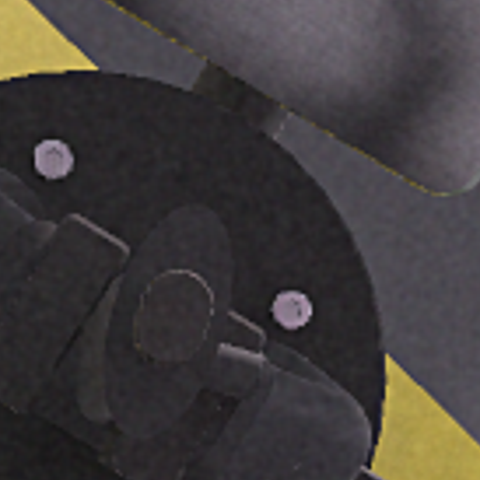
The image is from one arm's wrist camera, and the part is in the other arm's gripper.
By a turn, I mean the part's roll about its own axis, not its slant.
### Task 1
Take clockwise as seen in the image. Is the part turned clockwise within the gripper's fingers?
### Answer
No
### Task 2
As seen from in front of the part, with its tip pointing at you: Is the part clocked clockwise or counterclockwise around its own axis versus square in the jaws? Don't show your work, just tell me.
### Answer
Counterclockwise
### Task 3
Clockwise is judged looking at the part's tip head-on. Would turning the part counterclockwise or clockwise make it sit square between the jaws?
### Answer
Clockwise
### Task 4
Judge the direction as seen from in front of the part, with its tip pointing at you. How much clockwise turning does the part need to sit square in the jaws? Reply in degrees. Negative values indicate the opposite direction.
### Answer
15.3
